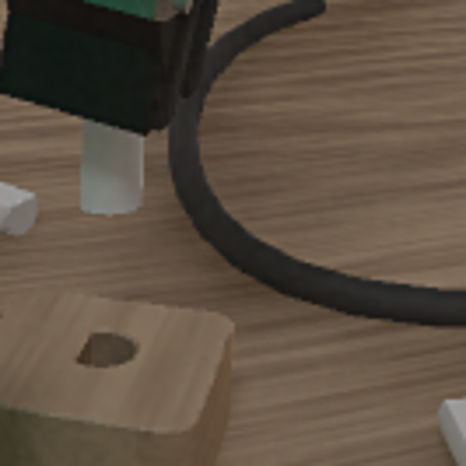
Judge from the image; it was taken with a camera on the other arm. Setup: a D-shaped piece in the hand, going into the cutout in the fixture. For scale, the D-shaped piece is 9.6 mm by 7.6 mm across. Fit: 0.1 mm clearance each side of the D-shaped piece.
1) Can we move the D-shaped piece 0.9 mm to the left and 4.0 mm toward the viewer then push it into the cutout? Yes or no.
No. Tilt the D-shaped piece's top 4.4 degrees toward the viewer, pivoting on its bottom. Then make that move, and guide it straight in.
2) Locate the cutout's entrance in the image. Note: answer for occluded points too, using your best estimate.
(102, 347)
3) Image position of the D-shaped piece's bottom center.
(107, 204)
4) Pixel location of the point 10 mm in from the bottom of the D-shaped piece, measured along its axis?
(109, 136)
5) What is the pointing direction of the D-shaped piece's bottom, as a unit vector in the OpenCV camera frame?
[-0.03, 0.95, 0.31]
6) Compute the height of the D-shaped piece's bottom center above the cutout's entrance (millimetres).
20.8 mm
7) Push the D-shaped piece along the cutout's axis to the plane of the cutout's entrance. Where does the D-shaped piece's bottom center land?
(108, 333)
